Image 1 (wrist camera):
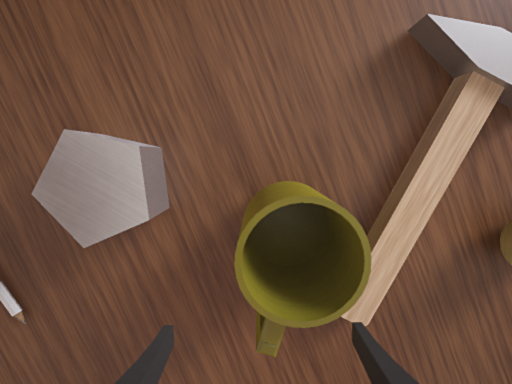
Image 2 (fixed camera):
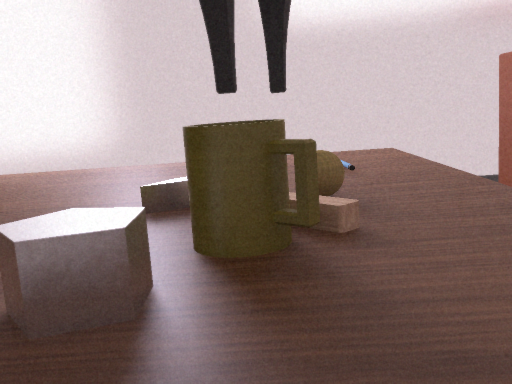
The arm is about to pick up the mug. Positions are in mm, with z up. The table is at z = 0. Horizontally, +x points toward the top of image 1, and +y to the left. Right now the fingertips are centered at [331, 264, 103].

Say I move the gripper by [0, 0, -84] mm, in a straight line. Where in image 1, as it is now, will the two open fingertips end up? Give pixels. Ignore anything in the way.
[205, 268] and [317, 266]

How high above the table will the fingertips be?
19 mm

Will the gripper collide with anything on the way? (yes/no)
yes

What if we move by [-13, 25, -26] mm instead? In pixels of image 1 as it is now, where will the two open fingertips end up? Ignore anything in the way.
[142, 328] and [292, 326]
